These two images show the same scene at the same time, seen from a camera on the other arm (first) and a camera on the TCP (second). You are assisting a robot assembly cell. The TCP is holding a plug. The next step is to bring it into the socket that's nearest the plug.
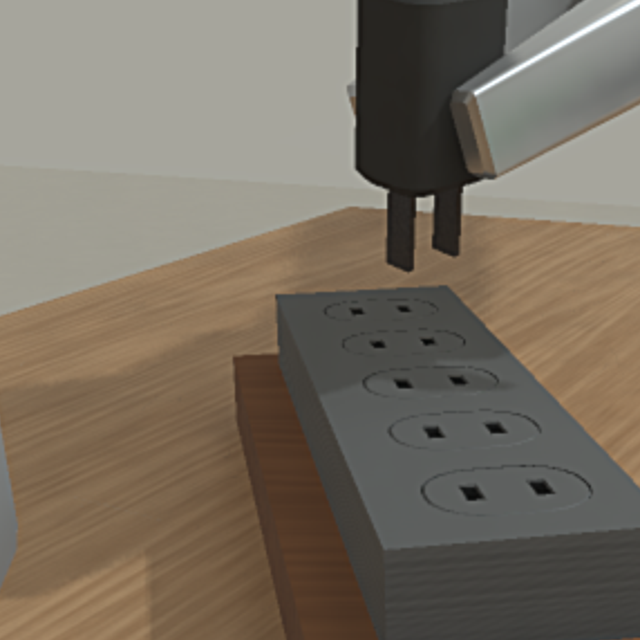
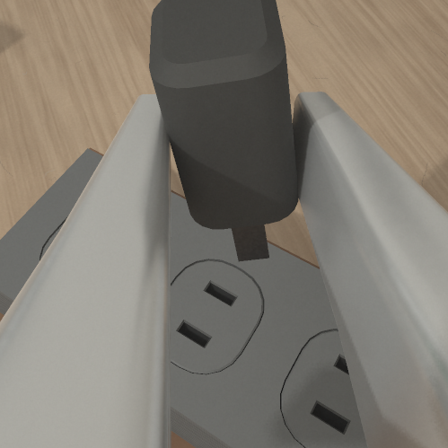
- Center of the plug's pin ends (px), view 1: (422, 260)
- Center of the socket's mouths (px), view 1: (464, 429)
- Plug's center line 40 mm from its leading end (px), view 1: (430, 56)
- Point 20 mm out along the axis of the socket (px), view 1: (463, 332)
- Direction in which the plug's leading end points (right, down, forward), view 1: [-0.04, 0.87, 0.49]
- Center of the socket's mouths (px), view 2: (207, 313)
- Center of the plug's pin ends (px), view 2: (251, 232)
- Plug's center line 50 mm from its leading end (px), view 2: (216, 41)
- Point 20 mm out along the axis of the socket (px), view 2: (208, 274)
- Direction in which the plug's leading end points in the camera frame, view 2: [0.19, 0.70, 0.69]
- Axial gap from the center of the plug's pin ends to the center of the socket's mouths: 33.6 mm
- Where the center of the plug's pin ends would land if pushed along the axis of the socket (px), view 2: (242, 303)
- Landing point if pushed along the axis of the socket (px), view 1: (425, 422)
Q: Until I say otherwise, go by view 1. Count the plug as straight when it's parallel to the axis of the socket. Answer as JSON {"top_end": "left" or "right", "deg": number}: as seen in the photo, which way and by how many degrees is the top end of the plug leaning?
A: {"top_end": "right", "deg": 3}
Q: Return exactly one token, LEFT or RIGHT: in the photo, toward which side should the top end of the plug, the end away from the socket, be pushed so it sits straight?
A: LEFT
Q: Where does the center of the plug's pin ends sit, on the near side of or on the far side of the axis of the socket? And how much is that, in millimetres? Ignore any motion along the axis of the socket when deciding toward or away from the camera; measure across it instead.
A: Far side, 4.7 mm
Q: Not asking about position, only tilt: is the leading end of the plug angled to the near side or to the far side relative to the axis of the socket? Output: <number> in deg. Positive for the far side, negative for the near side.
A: 10
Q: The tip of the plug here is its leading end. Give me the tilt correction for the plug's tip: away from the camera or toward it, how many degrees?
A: Toward the camera, 10°
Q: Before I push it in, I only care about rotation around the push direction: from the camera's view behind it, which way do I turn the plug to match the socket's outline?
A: Clockwise
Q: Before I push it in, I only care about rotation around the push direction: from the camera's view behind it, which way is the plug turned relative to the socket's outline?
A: Counterclockwise
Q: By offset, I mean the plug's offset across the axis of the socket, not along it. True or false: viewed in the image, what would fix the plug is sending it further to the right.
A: True
